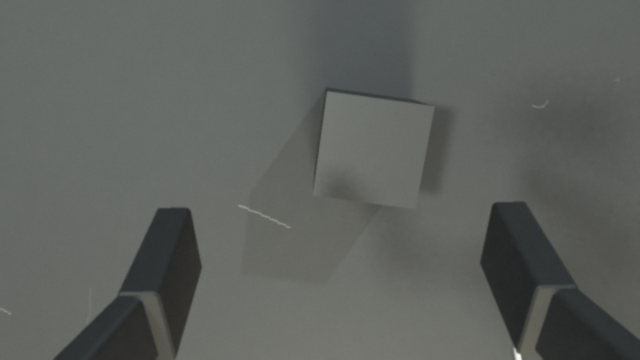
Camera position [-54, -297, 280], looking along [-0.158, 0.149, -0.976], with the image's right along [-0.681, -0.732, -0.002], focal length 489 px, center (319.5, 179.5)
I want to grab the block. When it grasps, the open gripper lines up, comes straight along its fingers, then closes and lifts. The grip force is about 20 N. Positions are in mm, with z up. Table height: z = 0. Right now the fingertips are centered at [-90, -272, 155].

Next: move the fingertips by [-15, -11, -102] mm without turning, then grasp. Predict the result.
It's held firmly, and lifts cleanly.

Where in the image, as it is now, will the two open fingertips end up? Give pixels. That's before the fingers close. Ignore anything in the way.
[289, 173] and [452, 170]
